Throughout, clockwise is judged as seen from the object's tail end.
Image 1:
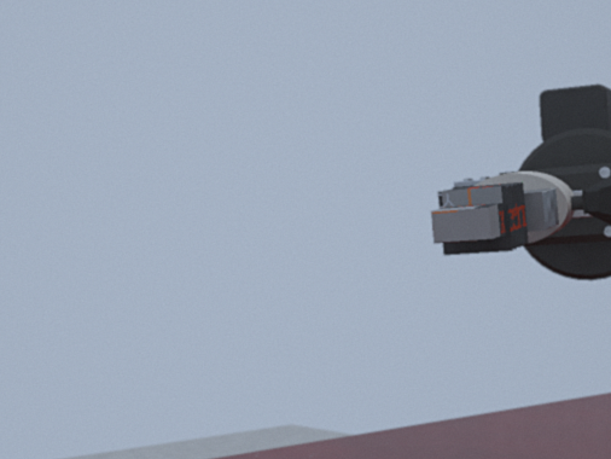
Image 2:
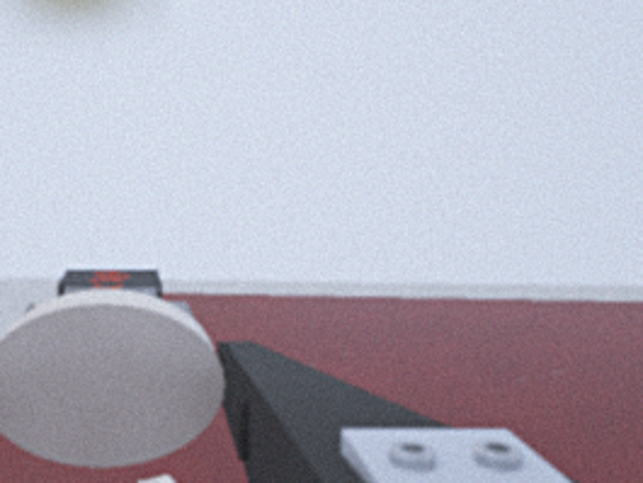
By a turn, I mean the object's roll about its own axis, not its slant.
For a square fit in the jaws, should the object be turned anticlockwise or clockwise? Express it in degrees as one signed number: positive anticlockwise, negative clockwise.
0

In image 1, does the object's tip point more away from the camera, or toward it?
Toward
